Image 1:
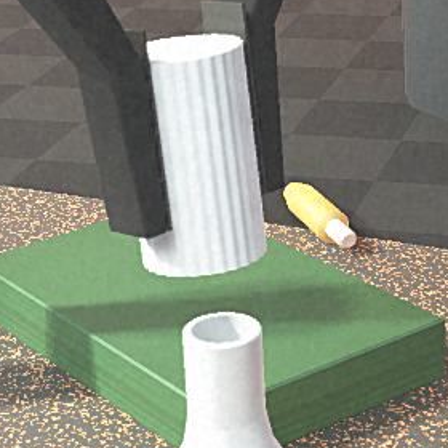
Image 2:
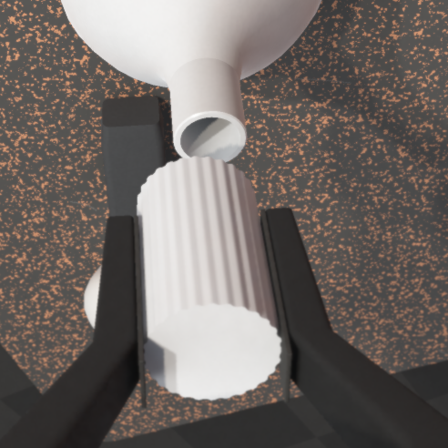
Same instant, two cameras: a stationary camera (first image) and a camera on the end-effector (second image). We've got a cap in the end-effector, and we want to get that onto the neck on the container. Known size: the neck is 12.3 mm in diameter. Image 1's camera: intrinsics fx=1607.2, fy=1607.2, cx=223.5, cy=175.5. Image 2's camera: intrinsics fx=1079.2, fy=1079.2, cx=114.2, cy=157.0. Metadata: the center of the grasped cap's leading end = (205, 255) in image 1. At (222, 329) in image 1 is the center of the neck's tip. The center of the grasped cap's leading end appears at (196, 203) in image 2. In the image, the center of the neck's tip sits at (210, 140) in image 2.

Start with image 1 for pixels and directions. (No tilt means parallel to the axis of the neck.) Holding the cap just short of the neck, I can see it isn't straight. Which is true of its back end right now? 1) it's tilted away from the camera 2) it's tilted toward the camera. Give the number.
1

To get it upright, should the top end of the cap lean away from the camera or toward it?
toward

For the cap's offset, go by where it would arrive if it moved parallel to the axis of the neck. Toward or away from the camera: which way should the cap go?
Away from the camera

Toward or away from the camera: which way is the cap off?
Toward the camera

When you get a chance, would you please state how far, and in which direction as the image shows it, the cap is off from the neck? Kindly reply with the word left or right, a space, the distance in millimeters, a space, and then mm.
left 1.9 mm

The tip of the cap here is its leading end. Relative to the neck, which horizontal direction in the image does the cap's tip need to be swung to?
Left

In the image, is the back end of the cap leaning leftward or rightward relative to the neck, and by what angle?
Leftward, 4°
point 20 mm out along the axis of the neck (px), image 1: (215, 209)
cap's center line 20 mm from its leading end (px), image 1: (188, 127)
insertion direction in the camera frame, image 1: [0.05, 0.94, 0.35]
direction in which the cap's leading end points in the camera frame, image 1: [0.12, 0.96, 0.27]
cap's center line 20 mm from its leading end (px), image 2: (205, 291)
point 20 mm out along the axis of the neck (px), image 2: (219, 227)
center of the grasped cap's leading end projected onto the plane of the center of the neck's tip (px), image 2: (191, 144)
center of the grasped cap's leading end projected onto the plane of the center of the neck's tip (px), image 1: (210, 337)

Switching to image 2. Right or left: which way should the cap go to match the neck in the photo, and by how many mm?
Right, 3.3 mm

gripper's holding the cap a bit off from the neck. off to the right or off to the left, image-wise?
to the left

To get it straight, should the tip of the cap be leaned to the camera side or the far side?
Lean it 6° to the camera side.

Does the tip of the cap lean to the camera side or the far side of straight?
It leans to the far side, by 6°.
